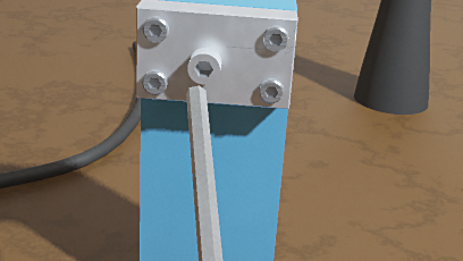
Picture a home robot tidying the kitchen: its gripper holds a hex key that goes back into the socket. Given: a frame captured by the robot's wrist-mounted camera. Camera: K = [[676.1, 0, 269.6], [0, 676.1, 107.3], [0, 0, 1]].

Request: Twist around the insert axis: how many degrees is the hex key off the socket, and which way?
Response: 15°, counterclockwise
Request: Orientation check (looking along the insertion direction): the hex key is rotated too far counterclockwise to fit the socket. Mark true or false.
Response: True
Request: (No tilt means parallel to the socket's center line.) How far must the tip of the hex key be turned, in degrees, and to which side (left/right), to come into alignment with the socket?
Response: 15 degrees, right
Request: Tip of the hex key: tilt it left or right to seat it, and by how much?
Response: Right by 15°
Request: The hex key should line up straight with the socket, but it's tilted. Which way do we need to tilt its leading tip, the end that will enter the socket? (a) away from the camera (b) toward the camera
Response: a
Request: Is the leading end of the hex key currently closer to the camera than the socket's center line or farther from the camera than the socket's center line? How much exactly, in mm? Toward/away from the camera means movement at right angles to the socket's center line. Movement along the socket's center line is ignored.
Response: 2 mm closer
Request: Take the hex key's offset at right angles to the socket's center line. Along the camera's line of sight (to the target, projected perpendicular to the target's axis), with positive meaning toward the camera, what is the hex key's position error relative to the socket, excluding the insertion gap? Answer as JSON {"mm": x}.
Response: {"mm": 2}
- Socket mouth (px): (203, 69)
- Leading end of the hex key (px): (195, 91)
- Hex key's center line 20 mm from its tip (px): (201, 157)
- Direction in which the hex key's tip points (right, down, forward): [-0.14, -0.73, 0.67]
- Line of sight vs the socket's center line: 19°
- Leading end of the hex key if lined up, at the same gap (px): (195, 97)
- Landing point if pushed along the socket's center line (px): (204, 63)
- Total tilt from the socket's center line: 27°
